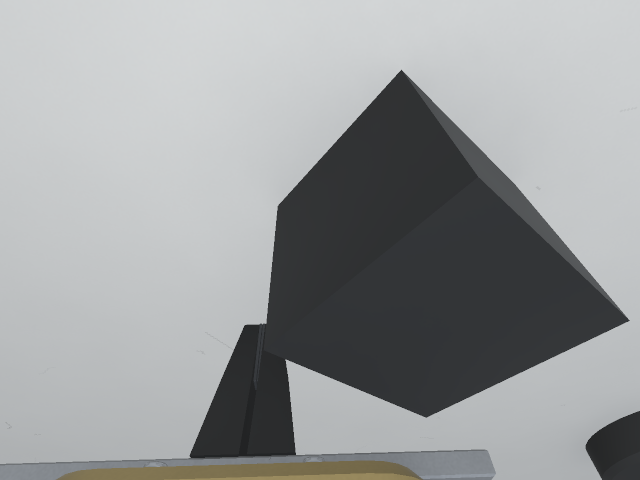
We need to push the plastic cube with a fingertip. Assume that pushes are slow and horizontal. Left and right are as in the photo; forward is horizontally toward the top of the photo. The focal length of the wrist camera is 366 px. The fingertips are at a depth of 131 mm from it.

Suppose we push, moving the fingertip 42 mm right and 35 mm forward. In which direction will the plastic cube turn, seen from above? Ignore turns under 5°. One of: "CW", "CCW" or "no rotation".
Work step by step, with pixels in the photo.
The push goes from (263, 328) to (392, 253).
In the photo, it goes mostly right.
The center of mass is at (414, 250). Projected to the push's height, it's at (400, 210).
The push's line passes below the center of mass.
Pushing right, below the center of mass, turns it counterclockwise.
Answer: CCW

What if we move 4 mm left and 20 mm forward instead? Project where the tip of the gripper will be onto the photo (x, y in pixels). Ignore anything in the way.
(243, 289)
